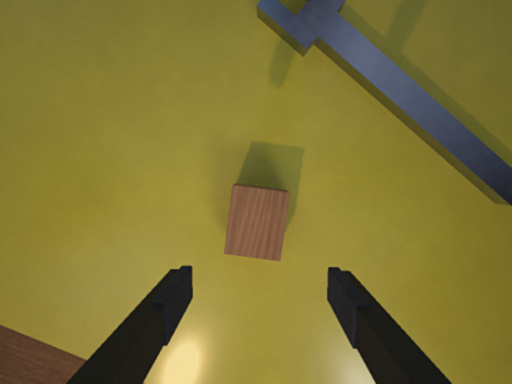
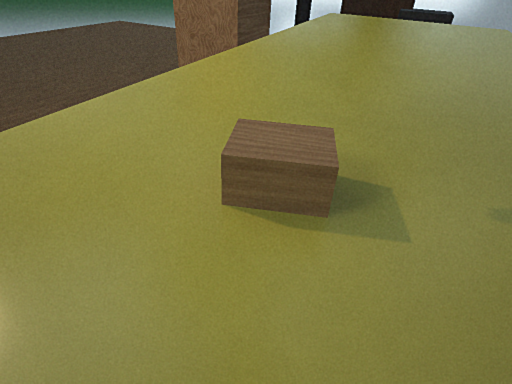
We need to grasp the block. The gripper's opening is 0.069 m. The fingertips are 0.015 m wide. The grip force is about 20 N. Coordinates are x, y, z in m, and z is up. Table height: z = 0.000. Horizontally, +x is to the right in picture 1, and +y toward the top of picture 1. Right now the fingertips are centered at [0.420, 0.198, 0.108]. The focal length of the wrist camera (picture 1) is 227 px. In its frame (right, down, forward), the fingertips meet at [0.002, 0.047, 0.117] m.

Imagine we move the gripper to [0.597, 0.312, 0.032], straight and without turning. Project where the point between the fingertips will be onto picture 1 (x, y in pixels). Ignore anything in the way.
[483, 98]

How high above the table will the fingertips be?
0.032 m

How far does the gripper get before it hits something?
All the way
